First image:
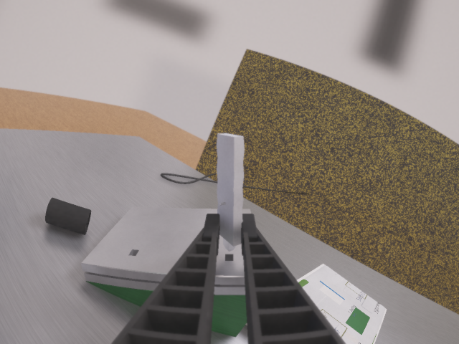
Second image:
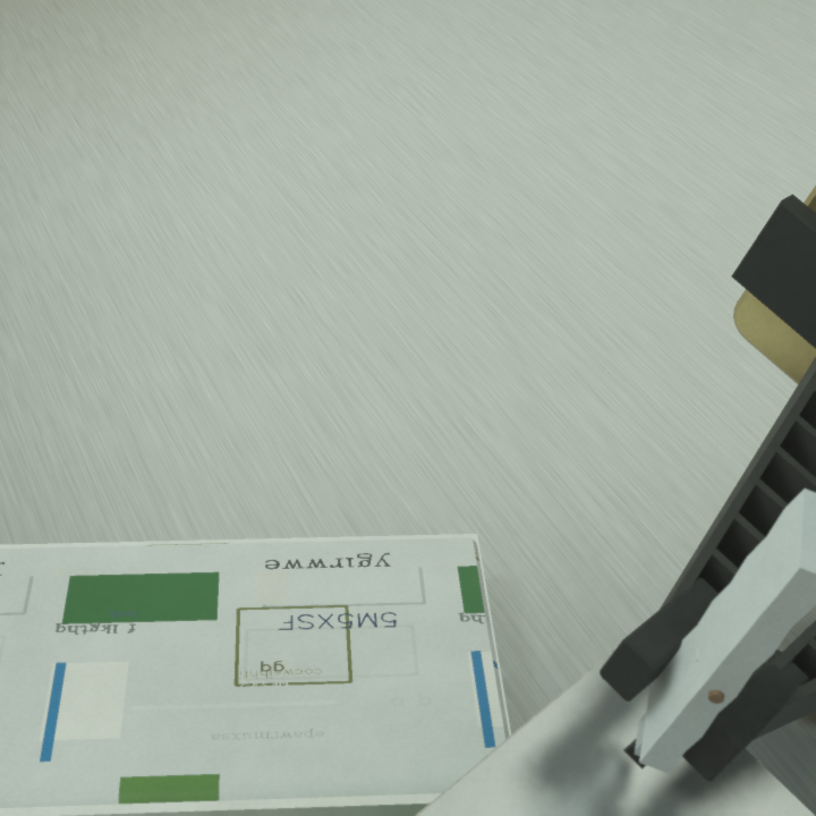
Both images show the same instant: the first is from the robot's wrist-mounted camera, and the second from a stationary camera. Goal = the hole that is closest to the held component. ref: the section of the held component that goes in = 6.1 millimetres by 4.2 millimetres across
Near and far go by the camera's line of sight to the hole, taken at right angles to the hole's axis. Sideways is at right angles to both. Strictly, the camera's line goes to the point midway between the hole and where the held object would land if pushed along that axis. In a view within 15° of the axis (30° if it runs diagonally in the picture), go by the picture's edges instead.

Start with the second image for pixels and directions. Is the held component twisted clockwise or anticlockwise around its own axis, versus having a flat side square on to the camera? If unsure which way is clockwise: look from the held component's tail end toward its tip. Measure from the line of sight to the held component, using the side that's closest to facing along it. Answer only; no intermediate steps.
anticlockwise
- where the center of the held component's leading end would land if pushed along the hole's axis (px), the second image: [634, 757]
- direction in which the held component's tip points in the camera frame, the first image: [0.00, 0.97, 0.25]

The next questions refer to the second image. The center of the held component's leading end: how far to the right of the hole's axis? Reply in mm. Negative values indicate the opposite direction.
-0.3
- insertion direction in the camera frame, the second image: [-0.31, 0.64, 0.70]

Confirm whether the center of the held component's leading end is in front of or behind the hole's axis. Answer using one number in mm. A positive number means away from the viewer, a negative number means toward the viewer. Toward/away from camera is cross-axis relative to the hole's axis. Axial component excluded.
-2.7

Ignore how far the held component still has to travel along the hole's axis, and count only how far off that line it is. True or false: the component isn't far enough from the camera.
True
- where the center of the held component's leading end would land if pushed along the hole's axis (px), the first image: [229, 254]
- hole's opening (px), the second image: [643, 749]
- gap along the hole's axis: 3.5 mm

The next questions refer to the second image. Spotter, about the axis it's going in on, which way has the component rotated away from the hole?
Counterclockwise

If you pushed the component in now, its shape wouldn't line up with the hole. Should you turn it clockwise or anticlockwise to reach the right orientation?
Turn it clockwise.
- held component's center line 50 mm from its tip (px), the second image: [785, 573]
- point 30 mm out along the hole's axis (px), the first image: [229, 205]
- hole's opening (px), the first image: [229, 257]
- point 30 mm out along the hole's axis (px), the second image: [722, 652]
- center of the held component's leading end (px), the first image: [229, 249]
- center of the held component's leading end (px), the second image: [642, 747]

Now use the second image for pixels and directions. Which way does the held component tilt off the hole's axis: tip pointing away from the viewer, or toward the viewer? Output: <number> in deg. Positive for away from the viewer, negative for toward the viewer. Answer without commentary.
0
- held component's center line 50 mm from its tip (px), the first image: [229, 155]

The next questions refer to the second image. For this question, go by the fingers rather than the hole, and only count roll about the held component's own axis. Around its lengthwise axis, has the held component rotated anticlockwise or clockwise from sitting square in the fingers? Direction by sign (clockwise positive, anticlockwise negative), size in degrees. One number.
-31
